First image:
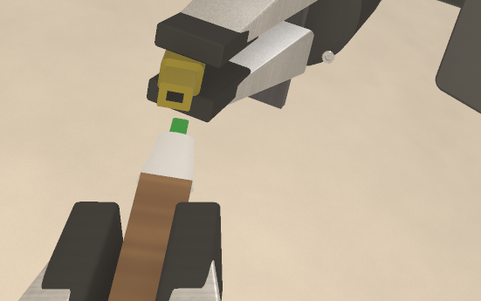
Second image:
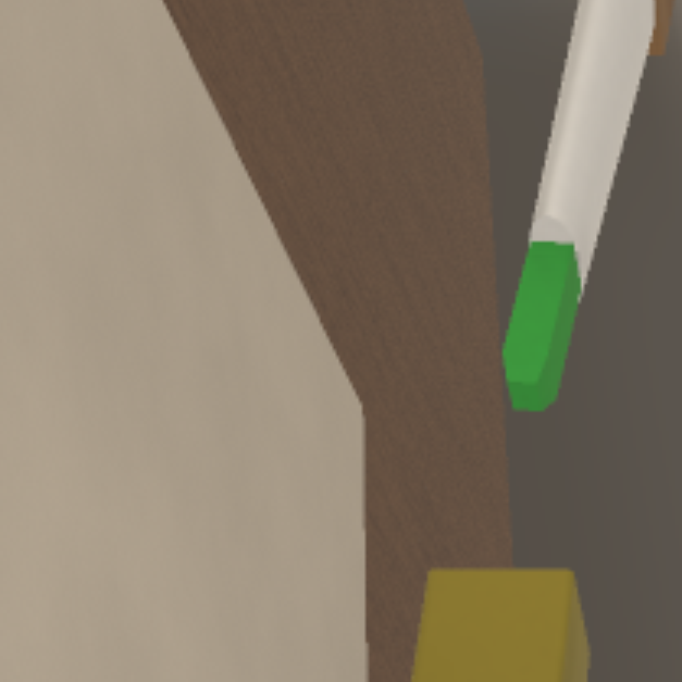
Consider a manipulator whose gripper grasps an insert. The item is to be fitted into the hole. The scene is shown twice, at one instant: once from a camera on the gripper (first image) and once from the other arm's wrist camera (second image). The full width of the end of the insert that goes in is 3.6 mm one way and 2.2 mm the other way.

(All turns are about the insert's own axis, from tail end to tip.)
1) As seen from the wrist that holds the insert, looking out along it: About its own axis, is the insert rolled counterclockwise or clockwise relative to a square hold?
clockwise
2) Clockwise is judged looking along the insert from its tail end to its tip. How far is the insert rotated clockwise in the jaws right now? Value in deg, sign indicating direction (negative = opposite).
+11
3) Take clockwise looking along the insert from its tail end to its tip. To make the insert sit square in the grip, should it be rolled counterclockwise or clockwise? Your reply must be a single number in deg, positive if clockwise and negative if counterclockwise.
-11
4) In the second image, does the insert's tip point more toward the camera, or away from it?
toward
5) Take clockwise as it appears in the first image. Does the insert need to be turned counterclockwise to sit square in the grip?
yes
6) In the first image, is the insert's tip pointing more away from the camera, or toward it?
away
